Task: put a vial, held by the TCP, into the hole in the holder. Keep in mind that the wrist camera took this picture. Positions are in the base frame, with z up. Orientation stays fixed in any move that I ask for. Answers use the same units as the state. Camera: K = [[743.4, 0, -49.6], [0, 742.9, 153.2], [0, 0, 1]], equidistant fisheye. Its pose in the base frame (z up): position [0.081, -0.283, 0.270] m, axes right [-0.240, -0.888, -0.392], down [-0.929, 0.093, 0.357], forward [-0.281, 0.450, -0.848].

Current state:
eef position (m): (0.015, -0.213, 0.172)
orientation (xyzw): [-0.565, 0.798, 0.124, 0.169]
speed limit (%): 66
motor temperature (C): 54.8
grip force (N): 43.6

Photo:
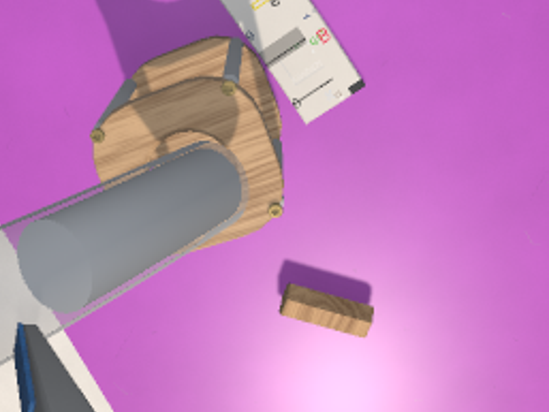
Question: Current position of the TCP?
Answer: (0.015, -0.213, 0.172)
